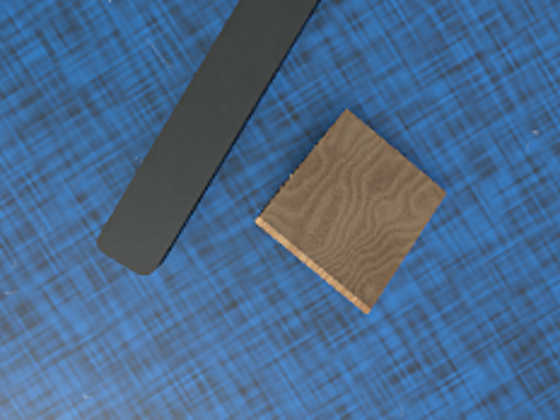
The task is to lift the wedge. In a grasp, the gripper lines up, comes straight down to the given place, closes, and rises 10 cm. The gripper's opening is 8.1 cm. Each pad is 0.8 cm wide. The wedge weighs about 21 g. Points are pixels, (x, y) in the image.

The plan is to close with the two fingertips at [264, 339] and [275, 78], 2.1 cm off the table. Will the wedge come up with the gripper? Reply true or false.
false
